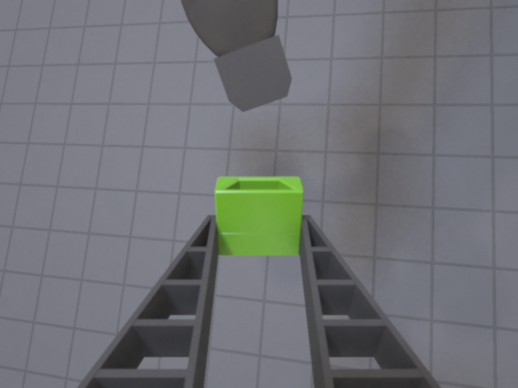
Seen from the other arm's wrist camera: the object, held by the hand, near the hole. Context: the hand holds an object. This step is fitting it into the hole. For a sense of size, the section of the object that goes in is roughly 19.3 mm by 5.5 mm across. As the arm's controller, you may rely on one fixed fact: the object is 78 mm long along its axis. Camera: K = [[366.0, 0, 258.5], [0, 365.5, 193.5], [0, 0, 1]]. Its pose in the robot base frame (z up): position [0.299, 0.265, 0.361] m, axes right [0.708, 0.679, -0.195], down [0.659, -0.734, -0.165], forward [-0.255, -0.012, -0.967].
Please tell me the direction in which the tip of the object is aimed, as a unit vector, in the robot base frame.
[0.74, -0.44, -0.51]
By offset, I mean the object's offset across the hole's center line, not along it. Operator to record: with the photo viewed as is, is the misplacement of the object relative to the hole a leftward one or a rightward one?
Rightward
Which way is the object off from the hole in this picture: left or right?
right
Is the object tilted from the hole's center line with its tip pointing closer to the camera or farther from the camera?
closer
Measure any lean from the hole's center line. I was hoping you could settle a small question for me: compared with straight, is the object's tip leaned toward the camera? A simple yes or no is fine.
Yes
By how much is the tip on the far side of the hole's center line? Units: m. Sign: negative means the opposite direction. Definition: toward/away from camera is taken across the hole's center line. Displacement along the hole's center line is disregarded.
0.009
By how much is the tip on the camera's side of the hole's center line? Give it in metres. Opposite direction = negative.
-0.009
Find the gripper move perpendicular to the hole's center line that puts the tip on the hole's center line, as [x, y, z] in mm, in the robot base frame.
[3.4, -4.1, 7.0]
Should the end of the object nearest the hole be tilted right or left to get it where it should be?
left
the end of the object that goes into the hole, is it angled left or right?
right
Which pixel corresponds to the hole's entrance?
(259, 183)
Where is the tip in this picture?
(264, 103)
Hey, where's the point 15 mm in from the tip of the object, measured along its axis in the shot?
(248, 53)
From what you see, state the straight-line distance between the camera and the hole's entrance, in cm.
11.3 cm
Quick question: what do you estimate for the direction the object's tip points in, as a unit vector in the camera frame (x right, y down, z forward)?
[0.32, 0.89, 0.31]
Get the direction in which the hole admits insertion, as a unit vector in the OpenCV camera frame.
[0.00, 0.88, 0.47]
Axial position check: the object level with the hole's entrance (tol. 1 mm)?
no
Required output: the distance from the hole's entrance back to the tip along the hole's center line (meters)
0.022
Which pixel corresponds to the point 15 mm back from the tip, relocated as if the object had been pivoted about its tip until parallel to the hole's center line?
(265, 50)
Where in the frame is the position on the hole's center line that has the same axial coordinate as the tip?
(259, 111)
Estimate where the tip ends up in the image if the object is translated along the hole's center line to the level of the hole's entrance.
(264, 171)
